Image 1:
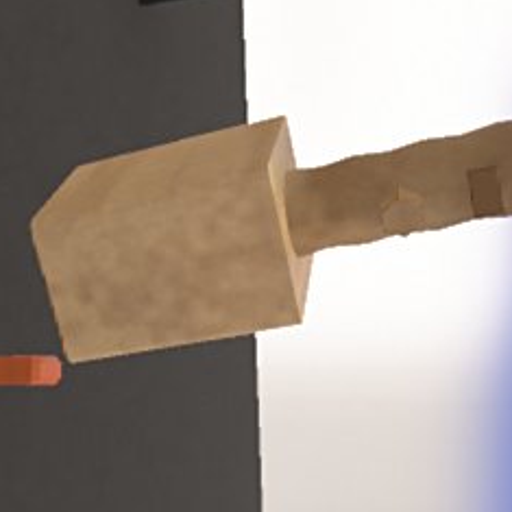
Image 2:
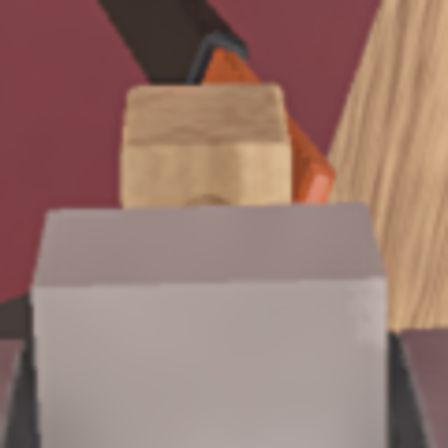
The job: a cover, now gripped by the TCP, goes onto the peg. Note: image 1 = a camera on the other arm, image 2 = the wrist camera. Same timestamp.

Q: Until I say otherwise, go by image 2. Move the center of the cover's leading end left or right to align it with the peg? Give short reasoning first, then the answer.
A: Leading end at (206, 191), peg at (307, 213)
Gap along the axis ≈ 2.1 mm
Pushed straight on, it lands at (202, 185)
Its miss has a component of 105.4 px left
Scale that way ≈ 10.6 px/mm
Offset = 105.4 / 10.6 = 9.9 mm
So: Right

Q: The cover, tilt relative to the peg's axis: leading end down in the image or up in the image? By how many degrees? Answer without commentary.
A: 0°

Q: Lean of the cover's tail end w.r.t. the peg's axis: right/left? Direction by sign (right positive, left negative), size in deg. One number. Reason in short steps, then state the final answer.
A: Leading end at (206, 191)
50 mm back along its center line: (212, 409)
If it were straight, that would be at (337, 402)
The difference has a component of 122.7 px left
At about 14.34 px/mm, that's 122.7 / 14.34 = 8.6 mm
Its tail end leans asin(8.6 / 50) = 10° that way, so its leading end points right
So: -10

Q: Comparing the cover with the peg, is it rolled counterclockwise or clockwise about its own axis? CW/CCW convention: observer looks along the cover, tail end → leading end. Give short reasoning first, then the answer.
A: Across its leading end, its midline runs from (131, 193) to (282, 189)
Matched to the peg, that would run from (136, 165) to (277, 217)
So it's rolled about 23° counterclockwise
So: Counterclockwise

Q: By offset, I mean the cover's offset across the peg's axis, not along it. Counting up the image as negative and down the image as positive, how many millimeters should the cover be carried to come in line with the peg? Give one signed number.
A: +3.4 mm

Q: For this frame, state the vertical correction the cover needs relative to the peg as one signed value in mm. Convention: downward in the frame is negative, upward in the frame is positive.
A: -3.4 mm

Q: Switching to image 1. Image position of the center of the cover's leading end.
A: (72, 260)

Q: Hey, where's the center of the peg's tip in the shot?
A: (51, 370)

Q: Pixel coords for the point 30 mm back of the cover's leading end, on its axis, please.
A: (427, 185)

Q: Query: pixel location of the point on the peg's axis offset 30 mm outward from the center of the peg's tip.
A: (401, 370)

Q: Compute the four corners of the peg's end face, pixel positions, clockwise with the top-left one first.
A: (39, 359), (61, 360), (61, 380), (39, 381)

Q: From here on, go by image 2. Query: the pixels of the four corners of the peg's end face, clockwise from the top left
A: (314, 169), (334, 176), (301, 257), (281, 251)

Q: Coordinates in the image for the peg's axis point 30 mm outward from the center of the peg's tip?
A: (392, 326)

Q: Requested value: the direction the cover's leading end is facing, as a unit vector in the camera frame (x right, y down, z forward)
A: [-0.01, -0.33, 0.94]

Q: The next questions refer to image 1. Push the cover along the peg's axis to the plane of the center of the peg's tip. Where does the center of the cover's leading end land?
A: (50, 261)
